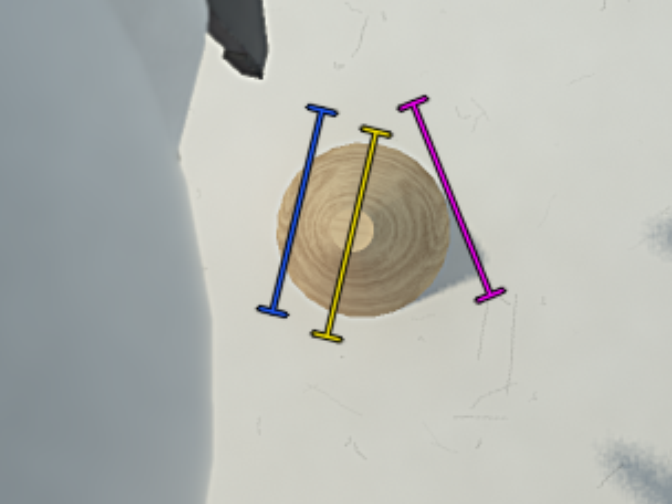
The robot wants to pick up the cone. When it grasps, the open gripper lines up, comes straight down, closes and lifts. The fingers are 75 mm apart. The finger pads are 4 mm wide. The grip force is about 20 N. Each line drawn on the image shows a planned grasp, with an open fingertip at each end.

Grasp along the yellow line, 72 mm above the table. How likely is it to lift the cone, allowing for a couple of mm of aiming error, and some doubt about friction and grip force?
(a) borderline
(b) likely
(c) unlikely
b
